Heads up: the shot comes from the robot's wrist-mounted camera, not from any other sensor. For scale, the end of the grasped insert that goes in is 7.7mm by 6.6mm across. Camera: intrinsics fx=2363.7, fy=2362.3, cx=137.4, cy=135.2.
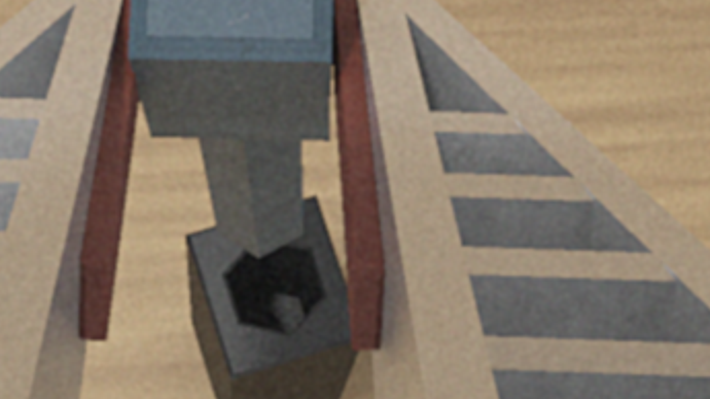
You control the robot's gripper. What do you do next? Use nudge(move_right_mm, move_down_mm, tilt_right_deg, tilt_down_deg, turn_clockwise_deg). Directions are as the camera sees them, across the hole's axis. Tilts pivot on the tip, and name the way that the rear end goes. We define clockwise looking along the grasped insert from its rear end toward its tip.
nudge(1.7, 1.3, 2, 1, -19)
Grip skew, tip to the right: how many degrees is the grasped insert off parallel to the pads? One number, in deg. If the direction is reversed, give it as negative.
2
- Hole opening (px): x=274, y=285
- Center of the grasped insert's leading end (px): x=260, y=209
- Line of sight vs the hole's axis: 10°
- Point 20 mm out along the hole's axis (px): x=280, y=242
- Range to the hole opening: 21.1 cm
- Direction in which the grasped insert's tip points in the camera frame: [0.08, 0.25, 0.97]
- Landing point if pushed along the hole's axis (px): x=255, y=270
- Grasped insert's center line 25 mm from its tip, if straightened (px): x=266, y=134
